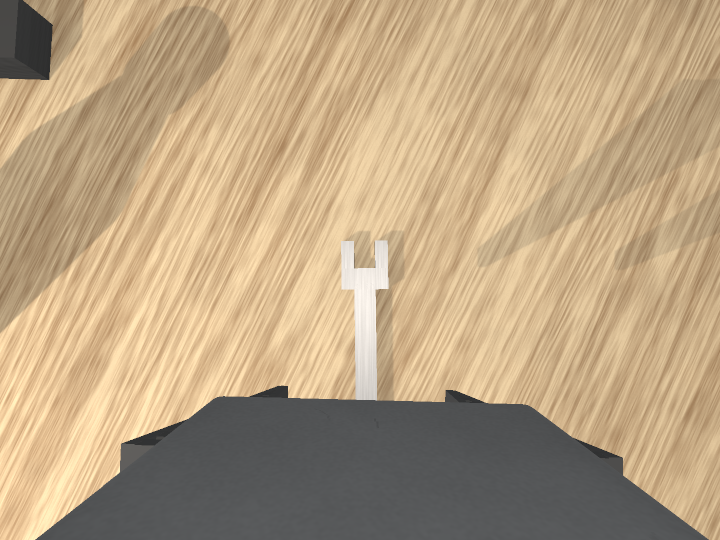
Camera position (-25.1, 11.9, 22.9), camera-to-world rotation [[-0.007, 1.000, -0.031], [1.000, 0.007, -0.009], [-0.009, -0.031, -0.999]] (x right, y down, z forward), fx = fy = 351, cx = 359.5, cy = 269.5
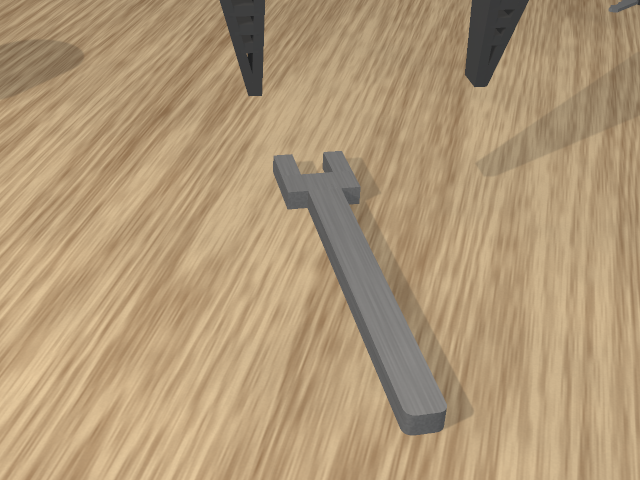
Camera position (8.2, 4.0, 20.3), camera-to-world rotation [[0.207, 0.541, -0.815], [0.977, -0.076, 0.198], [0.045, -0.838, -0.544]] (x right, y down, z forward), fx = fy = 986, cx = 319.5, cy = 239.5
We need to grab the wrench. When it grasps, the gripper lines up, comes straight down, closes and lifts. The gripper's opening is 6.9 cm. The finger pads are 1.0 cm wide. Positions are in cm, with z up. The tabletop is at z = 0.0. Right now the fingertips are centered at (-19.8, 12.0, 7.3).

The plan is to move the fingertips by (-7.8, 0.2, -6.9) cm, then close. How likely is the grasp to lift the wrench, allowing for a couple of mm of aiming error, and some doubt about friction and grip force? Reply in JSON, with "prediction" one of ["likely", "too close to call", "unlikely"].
{"prediction": "likely"}

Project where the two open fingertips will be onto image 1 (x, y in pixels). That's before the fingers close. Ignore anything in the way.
(316, 239) and (423, 242)

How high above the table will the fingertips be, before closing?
0.5 cm

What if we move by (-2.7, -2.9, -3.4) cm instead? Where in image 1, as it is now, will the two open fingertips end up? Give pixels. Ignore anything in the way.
(247, 325) and (375, 328)

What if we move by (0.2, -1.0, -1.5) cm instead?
(273, 390) and (416, 394)
